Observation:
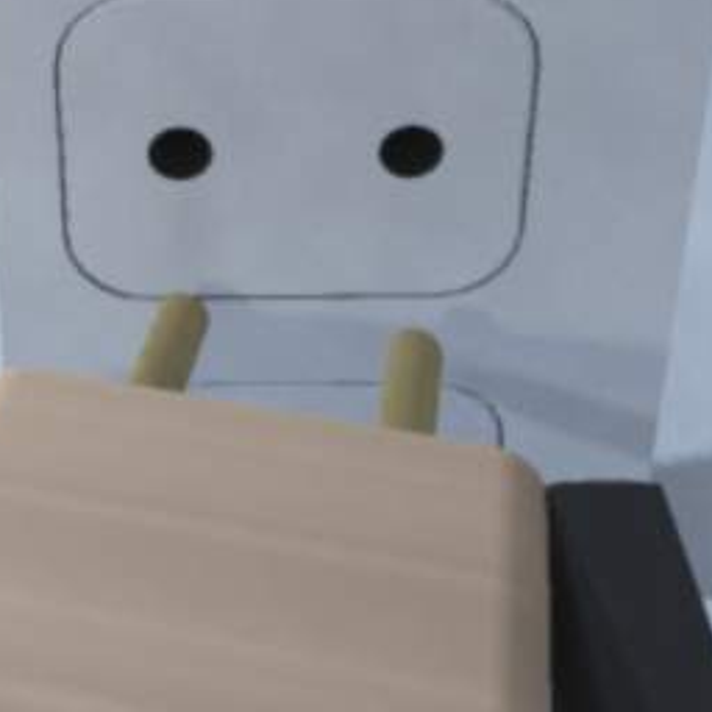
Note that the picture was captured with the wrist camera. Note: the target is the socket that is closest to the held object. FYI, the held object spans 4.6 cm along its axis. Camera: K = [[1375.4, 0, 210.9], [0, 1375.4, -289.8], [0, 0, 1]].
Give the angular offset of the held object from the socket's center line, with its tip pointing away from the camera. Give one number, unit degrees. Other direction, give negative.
+11

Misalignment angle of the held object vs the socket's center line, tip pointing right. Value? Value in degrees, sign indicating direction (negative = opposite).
+12

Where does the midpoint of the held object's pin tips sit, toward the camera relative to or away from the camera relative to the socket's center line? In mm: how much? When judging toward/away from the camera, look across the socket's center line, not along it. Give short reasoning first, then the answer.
Tip at (298, 330), socket at (295, 152)
Gap along the axis ≈ 6.1 mm
Pushed straight in, it lands at (293, 274)
Its miss has a component of 121.1 px away from the camera
Scale that way ≈ 9.51 px/mm
Offset = 121.1 / 9.51 = 12.7 mm
So: away, 12.7 mm

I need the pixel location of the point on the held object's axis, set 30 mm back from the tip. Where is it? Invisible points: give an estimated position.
(218, 638)

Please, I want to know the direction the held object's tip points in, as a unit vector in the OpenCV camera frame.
[0.22, -0.19, 0.96]
